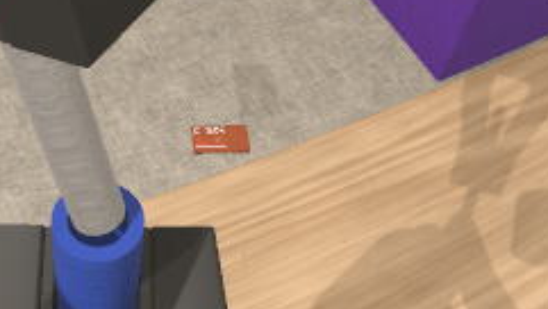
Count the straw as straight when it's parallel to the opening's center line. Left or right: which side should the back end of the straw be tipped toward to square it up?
Right
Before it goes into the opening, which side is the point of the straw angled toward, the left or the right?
It's angled toward the right.
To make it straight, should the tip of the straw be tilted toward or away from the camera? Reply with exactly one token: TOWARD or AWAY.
AWAY
